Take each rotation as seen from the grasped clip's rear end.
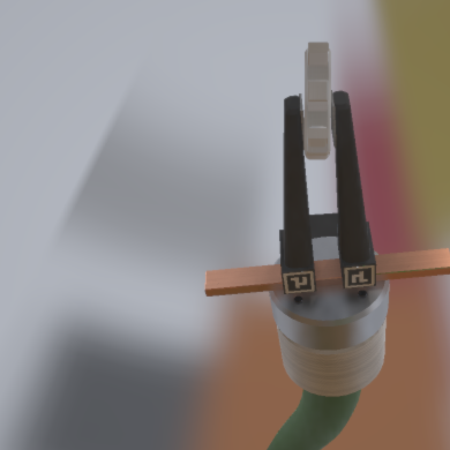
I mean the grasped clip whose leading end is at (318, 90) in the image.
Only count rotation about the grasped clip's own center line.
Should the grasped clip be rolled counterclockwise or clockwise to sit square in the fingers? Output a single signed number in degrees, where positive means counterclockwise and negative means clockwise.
-6
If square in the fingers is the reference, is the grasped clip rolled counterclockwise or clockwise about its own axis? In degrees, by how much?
6 degrees counterclockwise
